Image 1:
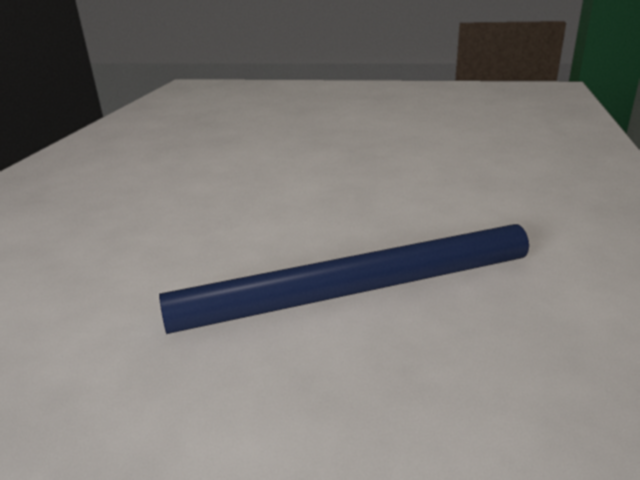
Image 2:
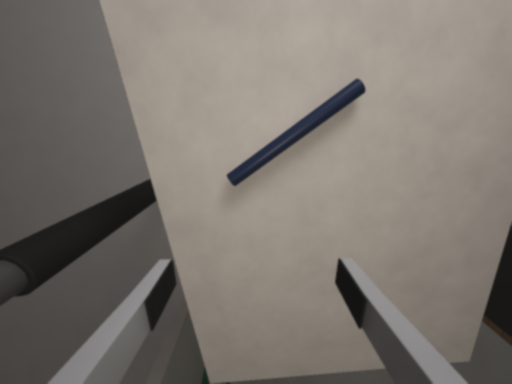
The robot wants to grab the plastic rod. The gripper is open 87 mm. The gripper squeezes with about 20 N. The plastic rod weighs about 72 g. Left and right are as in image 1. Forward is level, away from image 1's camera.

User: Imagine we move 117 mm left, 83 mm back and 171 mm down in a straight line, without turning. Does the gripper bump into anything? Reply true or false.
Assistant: false
